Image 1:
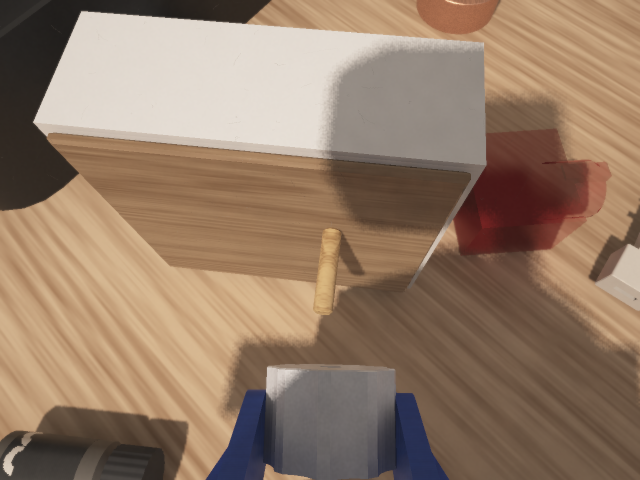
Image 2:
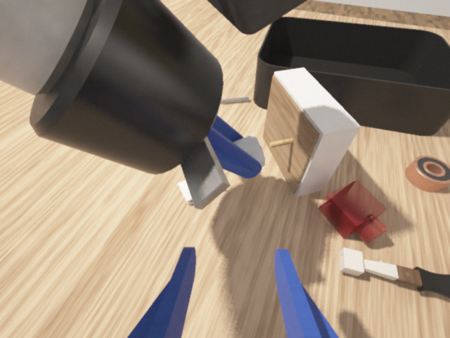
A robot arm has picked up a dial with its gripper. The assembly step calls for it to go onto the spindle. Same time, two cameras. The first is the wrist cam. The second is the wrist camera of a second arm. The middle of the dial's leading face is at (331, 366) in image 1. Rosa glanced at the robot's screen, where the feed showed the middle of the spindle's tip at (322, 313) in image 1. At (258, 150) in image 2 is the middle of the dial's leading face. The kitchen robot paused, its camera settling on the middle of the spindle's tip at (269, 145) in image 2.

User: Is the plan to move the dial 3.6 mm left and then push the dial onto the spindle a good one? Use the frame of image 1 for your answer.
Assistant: No. Swing the dial's rear end 6° left and 9° towards the camera, pivoting on its leading end. Then make that move, and push it straight on.
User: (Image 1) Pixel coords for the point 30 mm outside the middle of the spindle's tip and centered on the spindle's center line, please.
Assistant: (306, 443)
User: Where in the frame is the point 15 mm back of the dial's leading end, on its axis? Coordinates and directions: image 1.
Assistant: (330, 434)
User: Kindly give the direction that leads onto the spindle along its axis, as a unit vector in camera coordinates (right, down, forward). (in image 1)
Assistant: [0.12, -0.92, 0.38]
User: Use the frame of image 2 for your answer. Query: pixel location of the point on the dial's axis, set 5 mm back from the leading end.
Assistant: (253, 152)
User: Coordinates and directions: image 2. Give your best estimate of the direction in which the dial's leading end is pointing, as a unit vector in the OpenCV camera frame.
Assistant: [0.92, -0.38, 0.10]
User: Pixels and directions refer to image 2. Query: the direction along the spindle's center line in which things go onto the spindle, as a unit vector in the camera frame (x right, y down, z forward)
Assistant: [0.96, -0.21, 0.17]
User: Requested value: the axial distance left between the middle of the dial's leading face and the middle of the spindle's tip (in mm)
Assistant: 12.7
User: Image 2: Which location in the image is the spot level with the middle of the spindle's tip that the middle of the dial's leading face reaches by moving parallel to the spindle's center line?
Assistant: (271, 147)
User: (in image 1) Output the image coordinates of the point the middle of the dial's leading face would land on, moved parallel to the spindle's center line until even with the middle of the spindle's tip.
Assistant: (336, 314)
